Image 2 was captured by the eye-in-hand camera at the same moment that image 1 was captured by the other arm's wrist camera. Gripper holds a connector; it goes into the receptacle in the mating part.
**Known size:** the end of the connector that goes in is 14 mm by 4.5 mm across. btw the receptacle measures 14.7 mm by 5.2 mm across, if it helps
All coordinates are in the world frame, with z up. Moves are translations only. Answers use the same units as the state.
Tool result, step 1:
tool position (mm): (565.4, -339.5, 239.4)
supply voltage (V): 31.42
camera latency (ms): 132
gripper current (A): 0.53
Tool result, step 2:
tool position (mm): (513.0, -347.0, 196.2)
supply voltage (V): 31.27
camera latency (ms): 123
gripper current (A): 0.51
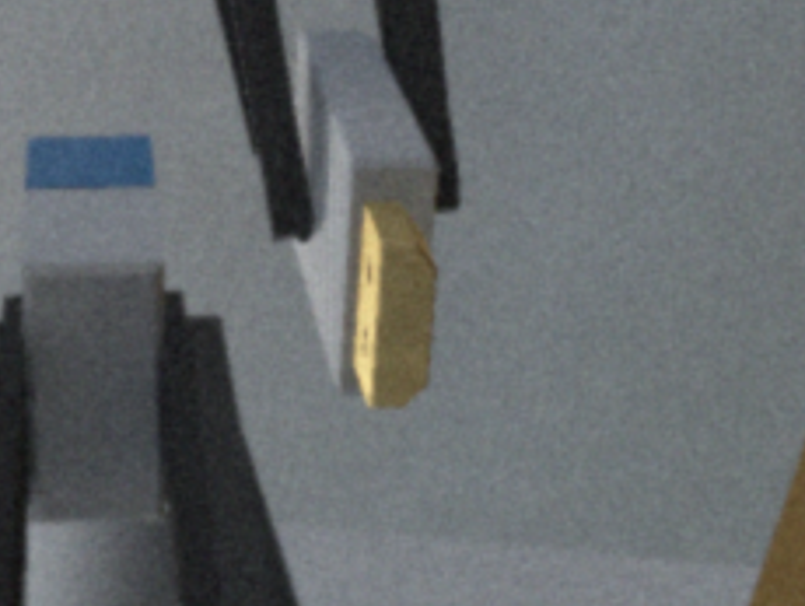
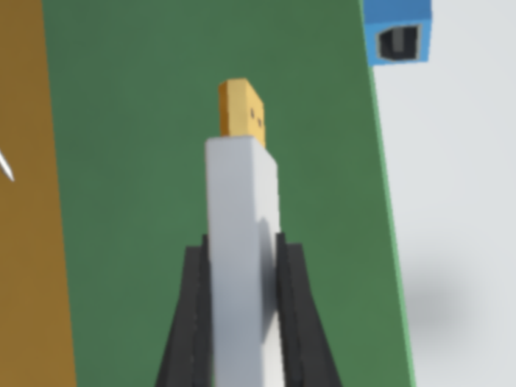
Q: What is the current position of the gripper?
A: (513.0, -347.0, 196.2)

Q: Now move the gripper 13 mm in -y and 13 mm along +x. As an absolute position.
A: (526.0, -360.0, 196.2)

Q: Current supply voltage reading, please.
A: 31.27 V
